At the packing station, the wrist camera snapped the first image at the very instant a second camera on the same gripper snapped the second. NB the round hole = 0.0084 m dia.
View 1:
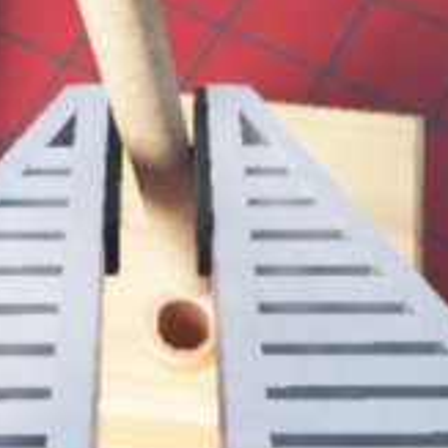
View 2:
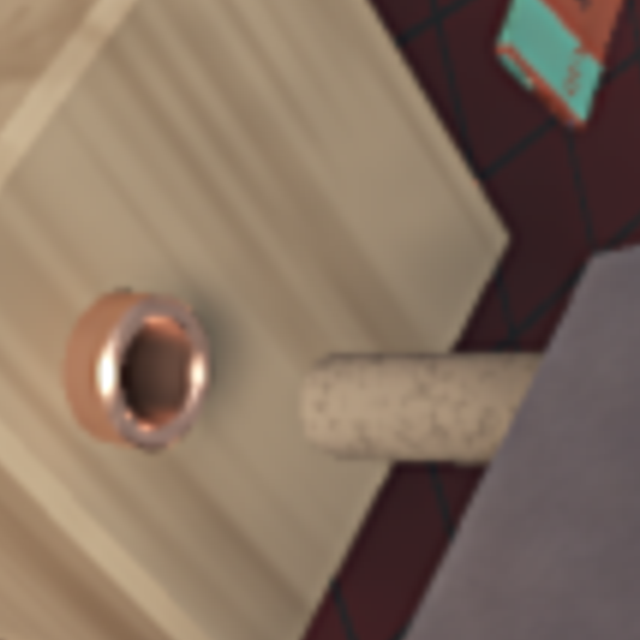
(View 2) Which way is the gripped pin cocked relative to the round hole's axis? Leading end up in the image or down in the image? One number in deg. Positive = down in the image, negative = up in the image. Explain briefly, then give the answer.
Leading end at (338, 404)
10 mm back along its center line: (439, 406)
If it were straight, that would be at (449, 419)
The difference has a component of 11.3 px up in the image
At about 14.34 px/mm, that's 11.3 / 14.34 = 0.8 mm
Its rear end leans asin(0.8 / 10) = 5° that way, so its leading end points down in the image
=> 5
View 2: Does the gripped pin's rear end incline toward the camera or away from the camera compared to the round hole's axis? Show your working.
If it were straight, the gripped pin would be seen about 51° from end-on
It's seen about 45° from end-on
Its rear end leans 51 - 45 = 6° toward the camera, so its leading end points away from the camera
=> Toward
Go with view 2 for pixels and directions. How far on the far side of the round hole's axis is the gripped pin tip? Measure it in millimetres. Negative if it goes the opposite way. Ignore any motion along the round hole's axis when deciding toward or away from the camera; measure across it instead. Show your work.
View 2: leading end at (338, 404), round hole at (161, 373)
View 1: leading end at (192, 273), round hole at (184, 324)
Let g be the gap along the axis, d the offset away from view 2's camera, and s the offset downward in view 2
s ≈ 0.4 mm
In view 2 it looks 13.1 mm out along the axis: 0.72 g + 0.7 d = 13.1
In view 1 it looks 0.9 mm across the axis (right is positive): 0.88 d + 0.47 s = 0.9
Solving: g = 17.4 mm, d = 0.8 mm
=> 0.8
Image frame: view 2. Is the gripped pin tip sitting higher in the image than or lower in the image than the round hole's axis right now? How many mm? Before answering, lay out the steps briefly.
Leading end at (338, 404), round hole at (161, 373)
Gap along the axis ≈ 17.4 mm
Pushed straight in, it lands at (167, 379)
Its miss has a component of 4.6 px down in the image
Scale that way ≈ 12.76 px/mm
Offset = 4.6 / 12.76 = 0.4 mm
=> Lower, 0.4 mm
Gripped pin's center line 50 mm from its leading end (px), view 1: (136, 62)
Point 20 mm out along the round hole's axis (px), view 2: (359, 402)
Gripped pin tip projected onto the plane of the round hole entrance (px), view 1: (190, 324)
